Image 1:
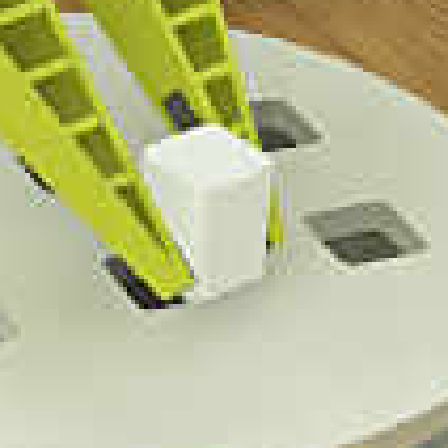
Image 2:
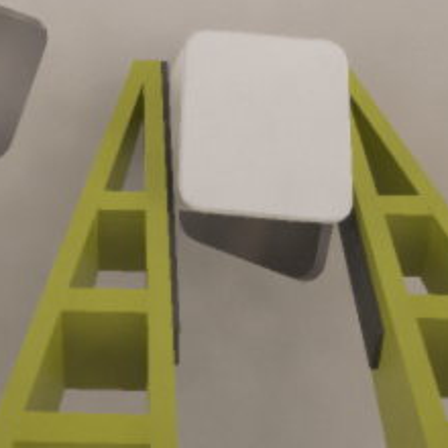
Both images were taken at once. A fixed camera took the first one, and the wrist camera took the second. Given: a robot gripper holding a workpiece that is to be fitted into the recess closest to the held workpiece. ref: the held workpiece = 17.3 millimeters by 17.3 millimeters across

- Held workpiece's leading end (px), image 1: [199, 268]
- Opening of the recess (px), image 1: [166, 275]
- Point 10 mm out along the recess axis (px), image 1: [169, 227]
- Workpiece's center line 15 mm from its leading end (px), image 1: [205, 196]
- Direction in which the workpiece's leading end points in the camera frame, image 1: [-0.02, 0.84, 0.54]
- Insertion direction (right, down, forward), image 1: [-0.03, 0.85, 0.53]
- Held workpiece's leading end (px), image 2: [237, 137]
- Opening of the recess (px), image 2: [264, 180]
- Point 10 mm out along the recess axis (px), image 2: [277, 177]
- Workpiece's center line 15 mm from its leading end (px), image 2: [254, 127]
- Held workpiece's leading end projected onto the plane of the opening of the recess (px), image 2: [234, 138]
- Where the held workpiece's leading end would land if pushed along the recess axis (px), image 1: [198, 280]
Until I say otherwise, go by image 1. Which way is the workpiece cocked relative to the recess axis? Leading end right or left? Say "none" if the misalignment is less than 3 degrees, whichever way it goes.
none
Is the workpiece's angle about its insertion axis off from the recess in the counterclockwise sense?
Yes.
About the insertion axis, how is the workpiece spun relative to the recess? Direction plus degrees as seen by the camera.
CCW 14°
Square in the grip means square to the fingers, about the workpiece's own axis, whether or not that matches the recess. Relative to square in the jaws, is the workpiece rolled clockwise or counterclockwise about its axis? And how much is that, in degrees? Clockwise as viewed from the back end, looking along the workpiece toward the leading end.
4 degrees clockwise
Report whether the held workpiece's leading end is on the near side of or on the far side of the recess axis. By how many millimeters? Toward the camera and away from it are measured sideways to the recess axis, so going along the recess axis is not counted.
1 mm to the near side
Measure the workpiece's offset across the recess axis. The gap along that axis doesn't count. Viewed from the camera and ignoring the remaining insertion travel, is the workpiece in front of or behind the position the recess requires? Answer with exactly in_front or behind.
in_front
